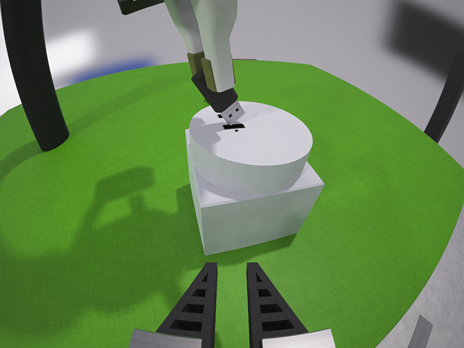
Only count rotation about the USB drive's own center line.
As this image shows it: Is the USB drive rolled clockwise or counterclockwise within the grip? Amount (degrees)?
Counterclockwise, 2.1 deg
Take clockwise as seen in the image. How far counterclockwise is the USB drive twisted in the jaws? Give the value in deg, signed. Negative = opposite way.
2.1
